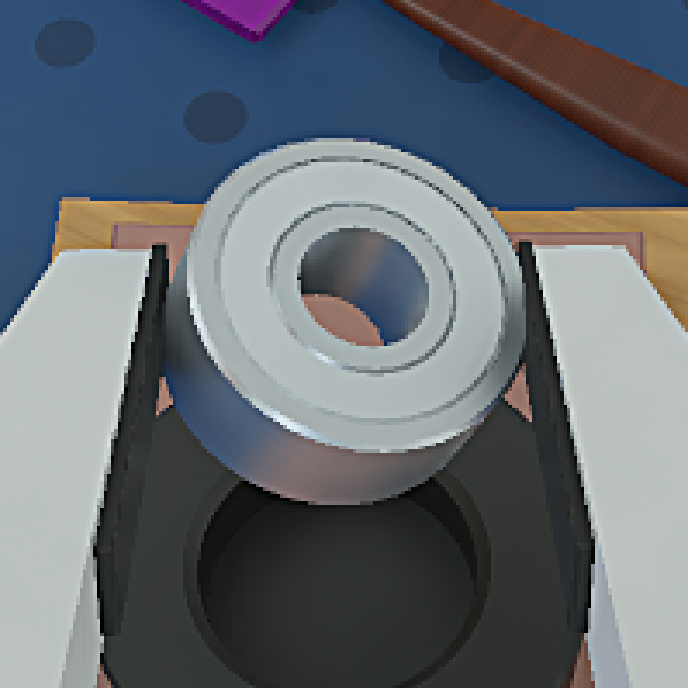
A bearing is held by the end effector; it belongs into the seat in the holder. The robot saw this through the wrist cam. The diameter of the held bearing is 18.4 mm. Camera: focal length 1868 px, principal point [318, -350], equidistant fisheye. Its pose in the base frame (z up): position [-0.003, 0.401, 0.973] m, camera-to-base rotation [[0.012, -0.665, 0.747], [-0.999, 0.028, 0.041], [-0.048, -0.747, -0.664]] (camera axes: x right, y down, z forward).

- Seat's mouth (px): [336, 563]
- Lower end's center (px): [323, 350]
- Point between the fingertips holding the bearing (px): [342, 282]
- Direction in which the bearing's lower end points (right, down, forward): [-0.26, 0.71, 0.66]
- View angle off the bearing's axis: 29°
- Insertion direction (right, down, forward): [0.05, 0.75, 0.66]
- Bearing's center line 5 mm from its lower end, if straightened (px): [319, 308]
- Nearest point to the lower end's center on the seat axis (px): [315, 385]
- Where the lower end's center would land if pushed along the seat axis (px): [342, 534]
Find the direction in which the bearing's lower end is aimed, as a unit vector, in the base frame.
[0.02, 0.30, -0.95]
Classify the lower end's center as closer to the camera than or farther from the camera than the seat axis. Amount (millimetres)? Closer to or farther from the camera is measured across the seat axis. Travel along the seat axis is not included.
2 mm farther
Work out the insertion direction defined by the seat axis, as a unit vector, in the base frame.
[0.00, 0.00, -1.00]
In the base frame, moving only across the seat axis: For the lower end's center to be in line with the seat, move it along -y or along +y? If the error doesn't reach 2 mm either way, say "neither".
neither
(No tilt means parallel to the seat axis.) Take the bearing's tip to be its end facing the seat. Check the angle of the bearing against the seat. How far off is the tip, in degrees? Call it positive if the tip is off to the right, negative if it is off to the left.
-17°
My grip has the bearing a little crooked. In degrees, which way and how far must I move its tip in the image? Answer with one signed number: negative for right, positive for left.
-17°
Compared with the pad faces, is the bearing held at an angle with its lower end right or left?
Left
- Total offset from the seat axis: 2 mm
